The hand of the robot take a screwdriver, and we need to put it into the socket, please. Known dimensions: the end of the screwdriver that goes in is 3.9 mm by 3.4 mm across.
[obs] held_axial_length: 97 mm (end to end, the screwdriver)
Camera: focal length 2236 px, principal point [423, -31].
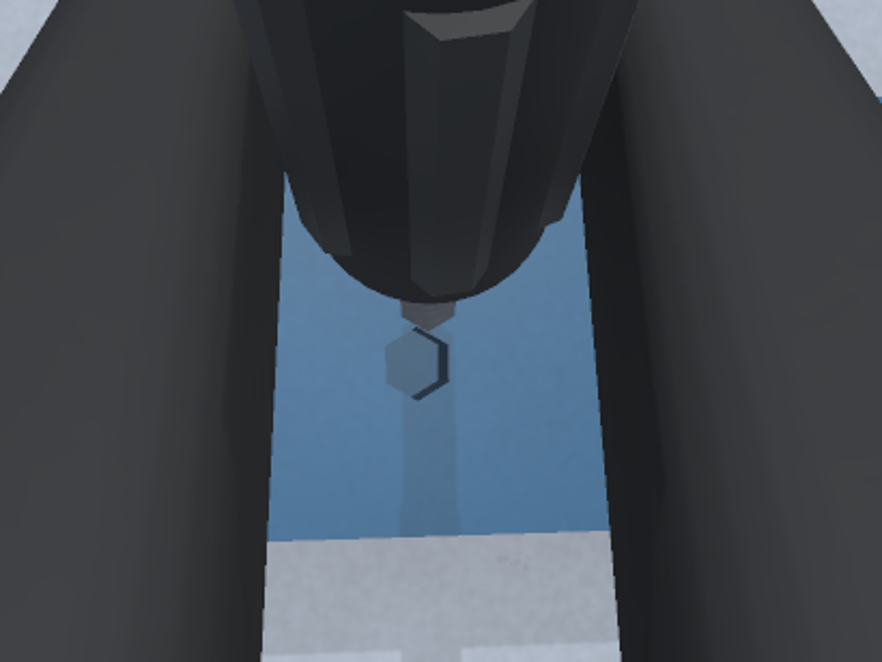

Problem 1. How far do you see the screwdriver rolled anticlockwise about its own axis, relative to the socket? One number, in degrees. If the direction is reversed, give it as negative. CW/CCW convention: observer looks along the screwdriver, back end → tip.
-1

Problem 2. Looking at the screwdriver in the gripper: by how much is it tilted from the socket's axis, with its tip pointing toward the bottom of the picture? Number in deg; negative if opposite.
+7

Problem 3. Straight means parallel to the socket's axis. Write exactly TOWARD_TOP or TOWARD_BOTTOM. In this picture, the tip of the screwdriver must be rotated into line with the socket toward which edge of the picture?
TOWARD_TOP

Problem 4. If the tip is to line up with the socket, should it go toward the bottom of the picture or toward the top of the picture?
Down

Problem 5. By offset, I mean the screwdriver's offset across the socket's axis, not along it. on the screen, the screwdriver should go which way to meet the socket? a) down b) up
a

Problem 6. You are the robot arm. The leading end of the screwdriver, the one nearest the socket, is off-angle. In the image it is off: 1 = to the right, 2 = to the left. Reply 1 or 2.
1

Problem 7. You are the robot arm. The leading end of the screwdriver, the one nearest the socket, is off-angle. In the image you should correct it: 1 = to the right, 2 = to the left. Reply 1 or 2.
2
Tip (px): [427, 301]
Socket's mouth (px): [417, 363]
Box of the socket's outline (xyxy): [385, 328, 449, 399]
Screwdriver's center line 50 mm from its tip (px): [430, 141]
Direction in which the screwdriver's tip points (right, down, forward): [0.00, 0.28, 0.96]

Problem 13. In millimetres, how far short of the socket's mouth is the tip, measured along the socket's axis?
Unclear when looking along the axis: about 0 to 14 mm. A look from the side would settle it.
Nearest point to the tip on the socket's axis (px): [422, 364]
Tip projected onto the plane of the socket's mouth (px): [422, 302]
